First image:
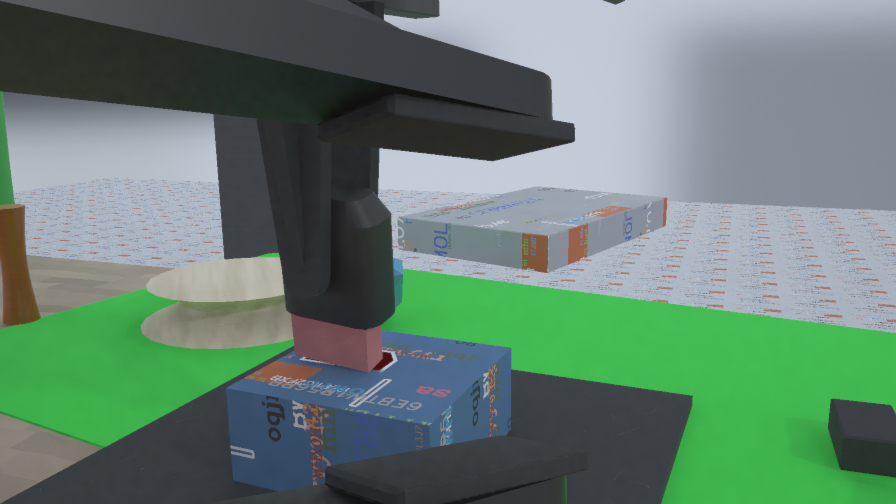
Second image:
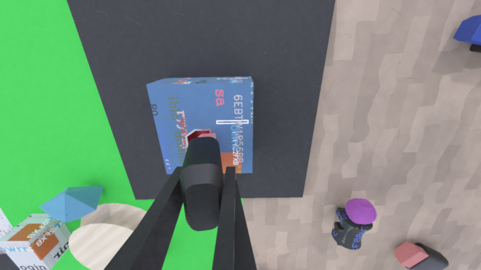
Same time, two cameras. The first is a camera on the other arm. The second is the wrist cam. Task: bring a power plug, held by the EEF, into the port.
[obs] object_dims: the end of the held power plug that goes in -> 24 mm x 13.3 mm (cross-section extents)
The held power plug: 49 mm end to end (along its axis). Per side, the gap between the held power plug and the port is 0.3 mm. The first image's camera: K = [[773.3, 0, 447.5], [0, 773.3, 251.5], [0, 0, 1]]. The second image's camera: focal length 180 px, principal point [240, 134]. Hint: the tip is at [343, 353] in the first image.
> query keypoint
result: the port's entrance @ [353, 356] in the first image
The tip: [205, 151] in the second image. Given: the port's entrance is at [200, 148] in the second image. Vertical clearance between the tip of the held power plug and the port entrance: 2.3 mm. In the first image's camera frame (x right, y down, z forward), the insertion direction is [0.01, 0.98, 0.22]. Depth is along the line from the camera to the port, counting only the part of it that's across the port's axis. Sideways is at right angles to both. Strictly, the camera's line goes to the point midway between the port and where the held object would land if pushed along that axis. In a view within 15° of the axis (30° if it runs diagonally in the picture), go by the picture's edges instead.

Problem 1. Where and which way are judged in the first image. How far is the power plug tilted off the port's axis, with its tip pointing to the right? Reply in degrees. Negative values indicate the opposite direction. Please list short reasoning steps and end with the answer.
Tip at [343, 353]
30 mm back along its center line: [336, 256]
If it were straight, that would be at [339, 250]
The difference has a component of 2.7 px to the left
At about 3.69 px/mm, that's 2.7 / 3.69 = 0.7 mm
Its back end leans asin(0.7 / 30) = 1° that way, so its tip points to the right
Answer: 1
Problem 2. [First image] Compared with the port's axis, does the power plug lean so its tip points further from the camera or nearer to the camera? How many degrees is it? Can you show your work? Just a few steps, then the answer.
If it were straight, the power plug would be seen about 70° from end-on
It's seen about 60° from end-on
Its back end leans 70 - 60 = 10° nearer to the camera, so its tip points further from the camera
Answer: 10° further
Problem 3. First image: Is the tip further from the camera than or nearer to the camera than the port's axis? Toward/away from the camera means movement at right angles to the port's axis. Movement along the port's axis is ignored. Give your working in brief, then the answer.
The first image: tip at [343, 353], port at [353, 356]
The second image: tip at [205, 151], port at [200, 148]
Let g be the gap along the axis, d the offset away from the first image's camera, and s the offset to the right in the first image
s ≈ -2.8 mm
In the first image it looks 1.2 mm out along the axis: 0.94 g + 0.34 d = 1.2
In the second image it looks 3.9 mm across the axis (right is positive): -0.54 d - 0.84 s = 3.9
Solving: g = 2.3 mm, d = -2.9 mm
Answer: Nearer
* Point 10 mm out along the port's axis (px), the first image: [352, 323]
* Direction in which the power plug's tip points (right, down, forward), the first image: [0.01, 0.92, 0.39]
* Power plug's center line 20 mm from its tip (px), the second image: [205, 168]
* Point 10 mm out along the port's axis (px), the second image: [196, 157]
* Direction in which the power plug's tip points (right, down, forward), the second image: [-0.16, -0.34, 0.93]
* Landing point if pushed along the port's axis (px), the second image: [206, 149]
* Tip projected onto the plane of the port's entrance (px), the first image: [343, 360]
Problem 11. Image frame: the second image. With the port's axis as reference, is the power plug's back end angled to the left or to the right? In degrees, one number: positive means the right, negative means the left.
7
